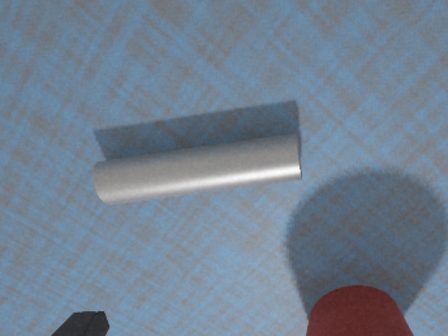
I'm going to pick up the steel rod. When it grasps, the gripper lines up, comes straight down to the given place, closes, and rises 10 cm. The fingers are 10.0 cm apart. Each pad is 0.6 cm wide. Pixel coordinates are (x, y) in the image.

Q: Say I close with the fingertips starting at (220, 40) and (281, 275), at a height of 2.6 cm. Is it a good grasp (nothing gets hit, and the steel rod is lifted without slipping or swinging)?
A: No
